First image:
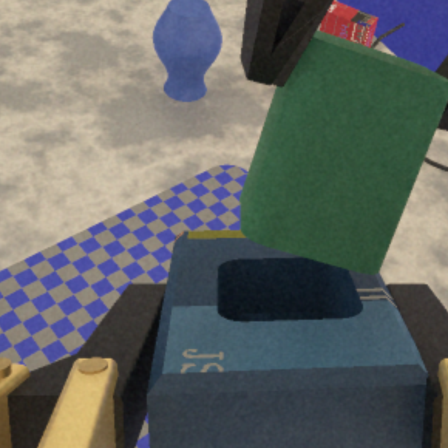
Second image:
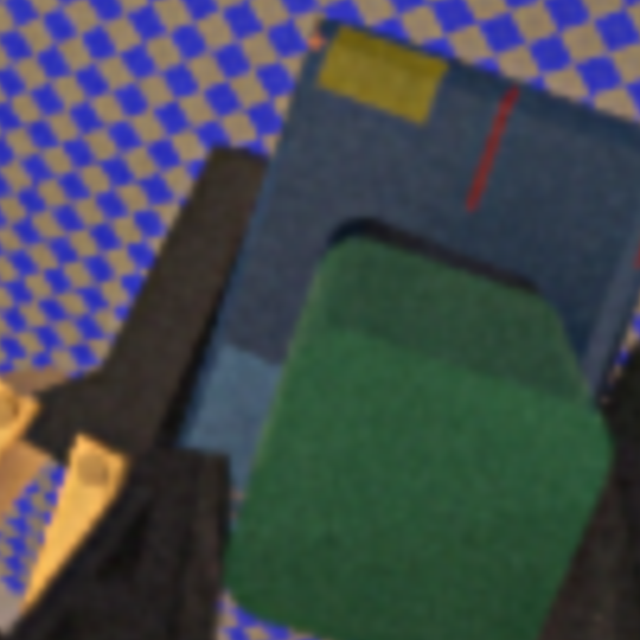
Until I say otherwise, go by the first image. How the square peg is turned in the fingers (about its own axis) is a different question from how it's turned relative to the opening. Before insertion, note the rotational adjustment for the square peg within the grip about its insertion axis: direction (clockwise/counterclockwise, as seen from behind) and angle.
Counterclockwise, 20°

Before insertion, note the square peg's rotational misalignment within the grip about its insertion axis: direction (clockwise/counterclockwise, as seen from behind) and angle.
Clockwise, 20°

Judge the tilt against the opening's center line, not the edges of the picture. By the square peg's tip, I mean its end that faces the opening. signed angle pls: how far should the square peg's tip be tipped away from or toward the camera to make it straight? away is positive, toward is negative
+2°

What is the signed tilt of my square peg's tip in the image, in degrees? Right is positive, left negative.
-18°

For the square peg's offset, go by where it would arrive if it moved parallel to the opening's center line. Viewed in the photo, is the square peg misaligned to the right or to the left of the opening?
Right

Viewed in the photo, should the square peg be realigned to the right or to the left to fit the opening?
Left
